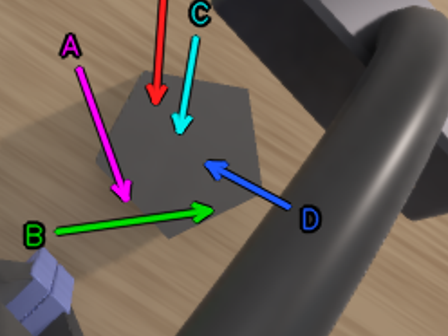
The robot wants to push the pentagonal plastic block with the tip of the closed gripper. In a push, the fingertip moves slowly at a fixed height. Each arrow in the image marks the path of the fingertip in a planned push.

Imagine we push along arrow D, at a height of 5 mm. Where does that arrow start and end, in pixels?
From (288, 206) to (208, 164)

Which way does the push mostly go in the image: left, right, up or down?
left

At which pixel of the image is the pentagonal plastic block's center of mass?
(179, 148)

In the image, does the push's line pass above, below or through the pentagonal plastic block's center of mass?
Through it

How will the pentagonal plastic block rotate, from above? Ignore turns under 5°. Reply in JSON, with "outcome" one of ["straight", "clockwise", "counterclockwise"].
{"outcome": "straight"}
